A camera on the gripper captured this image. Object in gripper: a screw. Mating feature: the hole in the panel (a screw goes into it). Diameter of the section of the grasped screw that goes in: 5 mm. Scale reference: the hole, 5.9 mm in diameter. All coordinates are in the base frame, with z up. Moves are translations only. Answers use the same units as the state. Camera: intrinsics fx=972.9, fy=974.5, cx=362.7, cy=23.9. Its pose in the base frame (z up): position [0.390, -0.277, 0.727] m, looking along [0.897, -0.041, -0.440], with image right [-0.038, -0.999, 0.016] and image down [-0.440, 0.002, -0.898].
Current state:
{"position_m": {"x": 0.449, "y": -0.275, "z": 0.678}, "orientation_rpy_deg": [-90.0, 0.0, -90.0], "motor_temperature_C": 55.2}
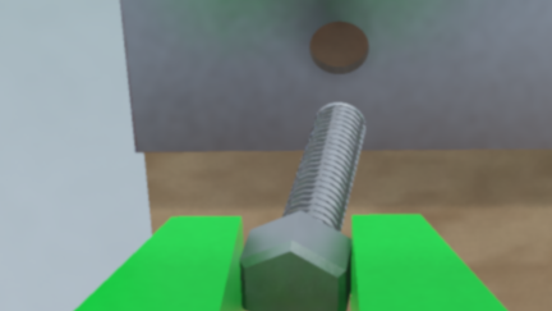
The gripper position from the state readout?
{"x": 0.449, "y": -0.275, "z": 0.678}
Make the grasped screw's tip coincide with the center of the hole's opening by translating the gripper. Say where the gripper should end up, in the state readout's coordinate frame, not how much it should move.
{"x": 0.456, "y": -0.275, "z": 0.682}
